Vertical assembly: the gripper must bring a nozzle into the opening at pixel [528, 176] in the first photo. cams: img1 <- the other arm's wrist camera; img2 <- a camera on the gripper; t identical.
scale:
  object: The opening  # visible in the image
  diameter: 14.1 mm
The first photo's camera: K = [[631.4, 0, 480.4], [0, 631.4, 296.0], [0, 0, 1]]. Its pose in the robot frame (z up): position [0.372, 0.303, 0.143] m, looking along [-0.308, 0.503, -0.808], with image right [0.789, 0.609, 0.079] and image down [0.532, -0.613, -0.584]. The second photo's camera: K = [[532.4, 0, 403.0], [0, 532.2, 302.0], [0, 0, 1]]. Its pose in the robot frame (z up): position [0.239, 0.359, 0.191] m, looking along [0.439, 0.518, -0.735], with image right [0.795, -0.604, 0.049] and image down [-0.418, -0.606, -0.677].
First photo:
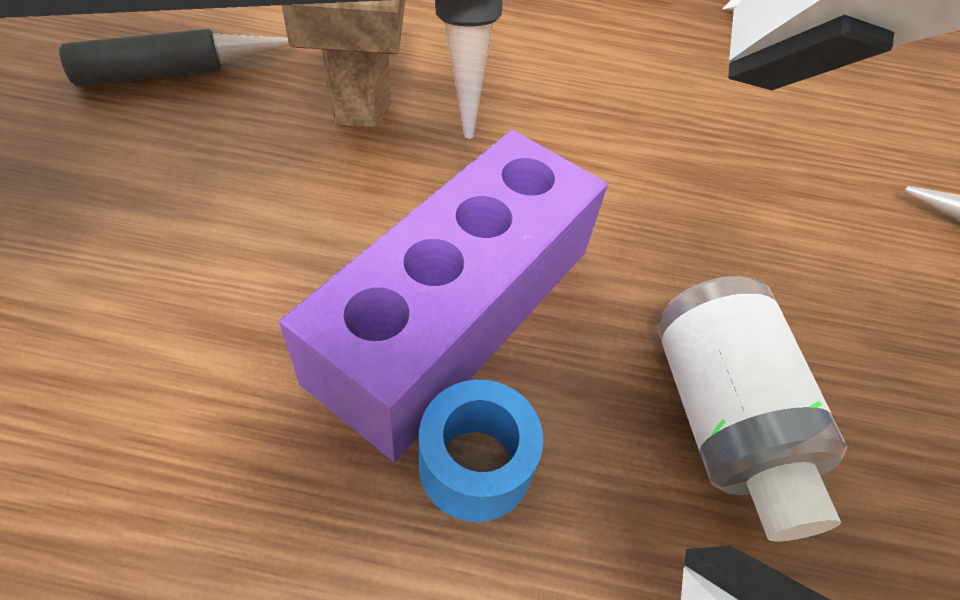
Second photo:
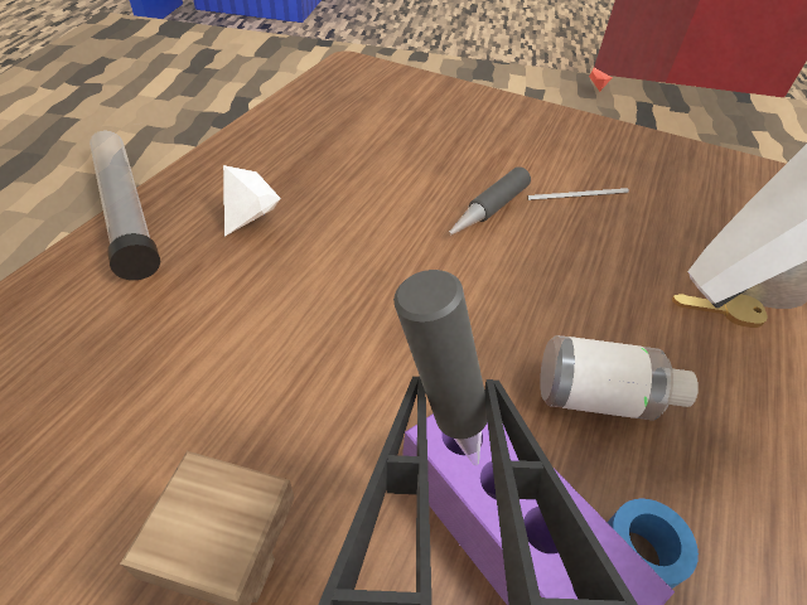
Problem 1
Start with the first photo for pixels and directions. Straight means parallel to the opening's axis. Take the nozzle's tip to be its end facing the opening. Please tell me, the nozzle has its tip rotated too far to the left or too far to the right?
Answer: Too far to the right.
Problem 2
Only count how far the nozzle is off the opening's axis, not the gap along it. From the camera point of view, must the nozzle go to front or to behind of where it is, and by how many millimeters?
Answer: To behind, 6.7 mm
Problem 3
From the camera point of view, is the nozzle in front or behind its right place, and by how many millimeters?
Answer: In front, 6.7 mm
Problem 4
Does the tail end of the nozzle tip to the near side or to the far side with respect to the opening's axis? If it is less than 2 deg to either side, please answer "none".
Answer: far side
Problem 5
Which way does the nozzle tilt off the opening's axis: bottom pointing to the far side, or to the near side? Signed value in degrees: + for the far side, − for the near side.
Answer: -14.9
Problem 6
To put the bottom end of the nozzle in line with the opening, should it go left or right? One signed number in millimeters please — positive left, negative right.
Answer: -15.9
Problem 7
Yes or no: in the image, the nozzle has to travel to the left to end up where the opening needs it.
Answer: No
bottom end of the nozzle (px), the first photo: [468, 136]
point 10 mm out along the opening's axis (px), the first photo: [533, 146]
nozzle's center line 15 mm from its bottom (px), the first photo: [468, 72]
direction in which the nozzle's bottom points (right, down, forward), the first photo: [-0.01, 0.78, 0.63]
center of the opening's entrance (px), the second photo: [462, 436]
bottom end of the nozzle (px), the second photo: [475, 462]
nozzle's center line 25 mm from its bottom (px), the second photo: [463, 419]
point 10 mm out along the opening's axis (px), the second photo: [466, 420]
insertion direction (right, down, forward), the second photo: [-0.05, 0.68, 0.73]
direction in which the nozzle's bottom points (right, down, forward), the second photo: [0.22, 0.67, 0.71]
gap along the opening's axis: 16.1 mm
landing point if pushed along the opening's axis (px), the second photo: [468, 485]
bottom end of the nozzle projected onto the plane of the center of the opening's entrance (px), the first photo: [464, 186]
